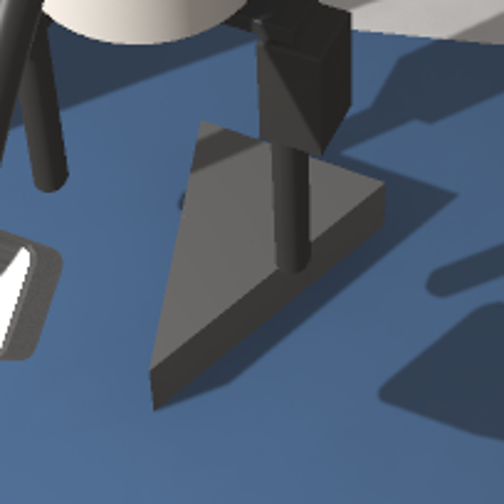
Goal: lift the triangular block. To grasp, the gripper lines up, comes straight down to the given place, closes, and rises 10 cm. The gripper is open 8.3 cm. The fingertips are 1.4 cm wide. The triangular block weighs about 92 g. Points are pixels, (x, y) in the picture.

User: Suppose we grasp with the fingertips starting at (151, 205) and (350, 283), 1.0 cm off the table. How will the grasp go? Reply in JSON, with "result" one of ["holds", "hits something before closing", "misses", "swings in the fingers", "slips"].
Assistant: {"result": "holds"}
